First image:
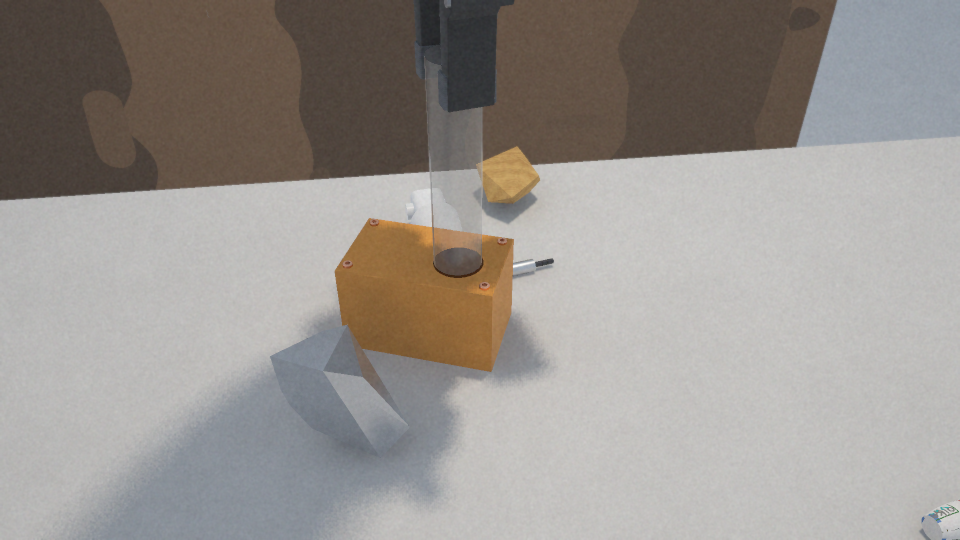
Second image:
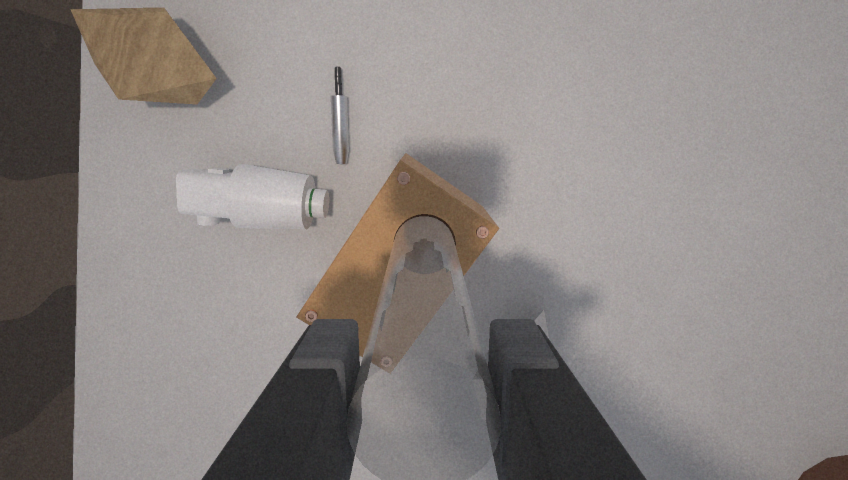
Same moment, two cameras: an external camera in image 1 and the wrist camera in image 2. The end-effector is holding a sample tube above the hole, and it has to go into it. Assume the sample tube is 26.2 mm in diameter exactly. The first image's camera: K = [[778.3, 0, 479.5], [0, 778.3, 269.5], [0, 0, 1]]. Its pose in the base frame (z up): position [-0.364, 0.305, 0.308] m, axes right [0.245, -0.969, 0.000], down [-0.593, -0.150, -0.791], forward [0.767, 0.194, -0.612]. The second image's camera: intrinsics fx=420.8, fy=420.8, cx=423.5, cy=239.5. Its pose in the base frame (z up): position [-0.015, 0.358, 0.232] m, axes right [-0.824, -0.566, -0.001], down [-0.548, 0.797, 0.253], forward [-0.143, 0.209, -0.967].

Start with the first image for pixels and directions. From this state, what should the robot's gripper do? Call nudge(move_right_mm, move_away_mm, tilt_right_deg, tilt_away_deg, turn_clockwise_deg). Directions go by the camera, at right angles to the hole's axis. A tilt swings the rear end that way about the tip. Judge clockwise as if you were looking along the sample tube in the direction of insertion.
nudge(0.3, -0.2, 0, 0, 0)
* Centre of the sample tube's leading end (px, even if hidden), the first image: (457, 261)
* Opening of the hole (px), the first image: (458, 262)
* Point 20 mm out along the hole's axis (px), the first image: (457, 231)
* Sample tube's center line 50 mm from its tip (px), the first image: (456, 182)
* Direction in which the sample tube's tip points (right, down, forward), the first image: [0.00, 0.79, 0.61]
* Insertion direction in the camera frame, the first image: [0.00, 0.79, 0.61]
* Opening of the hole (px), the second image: (424, 244)
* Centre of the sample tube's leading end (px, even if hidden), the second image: (424, 245)
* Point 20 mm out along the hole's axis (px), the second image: (424, 258)
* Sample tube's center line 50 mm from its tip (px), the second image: (424, 286)
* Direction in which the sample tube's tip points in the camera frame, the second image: [0.00, -0.25, 0.97]
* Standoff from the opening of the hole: 0 mm
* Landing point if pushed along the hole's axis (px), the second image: (424, 245)
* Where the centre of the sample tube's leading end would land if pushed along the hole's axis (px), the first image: (457, 262)
